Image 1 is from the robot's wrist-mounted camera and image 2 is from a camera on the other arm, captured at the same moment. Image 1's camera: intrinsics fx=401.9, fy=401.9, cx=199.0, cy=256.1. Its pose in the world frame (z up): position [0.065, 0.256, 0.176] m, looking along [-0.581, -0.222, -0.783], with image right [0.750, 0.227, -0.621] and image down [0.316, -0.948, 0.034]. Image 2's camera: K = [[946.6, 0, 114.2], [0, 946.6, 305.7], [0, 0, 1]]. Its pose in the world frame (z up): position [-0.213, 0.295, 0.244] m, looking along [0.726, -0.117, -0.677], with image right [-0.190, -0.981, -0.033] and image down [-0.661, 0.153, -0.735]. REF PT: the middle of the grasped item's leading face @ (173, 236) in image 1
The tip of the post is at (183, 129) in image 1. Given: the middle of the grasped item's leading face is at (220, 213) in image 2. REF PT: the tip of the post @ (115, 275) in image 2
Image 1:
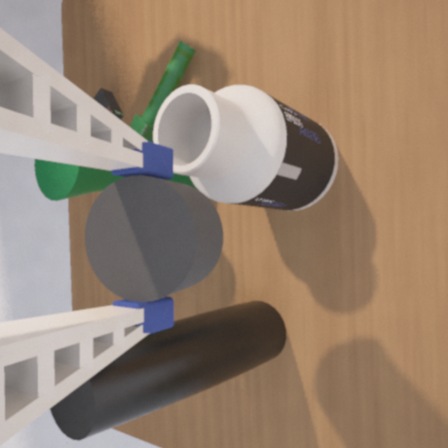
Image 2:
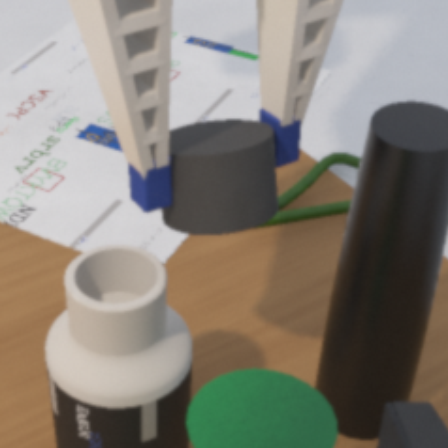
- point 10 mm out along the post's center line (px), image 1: (161, 122)
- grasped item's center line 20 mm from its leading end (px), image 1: (141, 239)
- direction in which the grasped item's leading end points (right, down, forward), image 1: [0.35, -0.08, 0.93]
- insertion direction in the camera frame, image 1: [0.62, -0.03, 0.78]
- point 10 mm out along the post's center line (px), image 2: (114, 246)
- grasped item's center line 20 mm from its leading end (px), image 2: (213, 143)
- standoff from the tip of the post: 6.6 mm
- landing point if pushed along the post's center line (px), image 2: (219, 232)
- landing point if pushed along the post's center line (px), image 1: (187, 236)
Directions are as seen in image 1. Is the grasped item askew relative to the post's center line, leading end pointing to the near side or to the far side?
far side
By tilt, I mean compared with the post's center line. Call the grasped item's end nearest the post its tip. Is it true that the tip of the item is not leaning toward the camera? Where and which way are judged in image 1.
Yes
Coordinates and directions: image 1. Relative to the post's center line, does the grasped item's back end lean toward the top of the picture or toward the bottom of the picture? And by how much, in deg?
up, 1.3°
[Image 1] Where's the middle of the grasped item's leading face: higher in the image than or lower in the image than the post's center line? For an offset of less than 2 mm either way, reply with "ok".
lower
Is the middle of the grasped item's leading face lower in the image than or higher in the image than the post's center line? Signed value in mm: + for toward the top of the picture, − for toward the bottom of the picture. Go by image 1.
-32.4
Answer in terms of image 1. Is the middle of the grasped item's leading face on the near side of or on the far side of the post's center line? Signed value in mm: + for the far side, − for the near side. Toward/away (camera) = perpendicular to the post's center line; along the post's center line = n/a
-8.6
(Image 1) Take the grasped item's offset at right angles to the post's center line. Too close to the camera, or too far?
Too close.
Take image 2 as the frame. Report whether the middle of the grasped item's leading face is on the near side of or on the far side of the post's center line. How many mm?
far side, 18.4 mm
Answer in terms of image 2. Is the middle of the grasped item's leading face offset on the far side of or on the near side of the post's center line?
far side
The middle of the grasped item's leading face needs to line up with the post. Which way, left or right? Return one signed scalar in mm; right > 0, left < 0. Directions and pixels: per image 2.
-28.0
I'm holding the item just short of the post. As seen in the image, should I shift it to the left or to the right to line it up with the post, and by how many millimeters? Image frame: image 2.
To the left, 28.0 mm
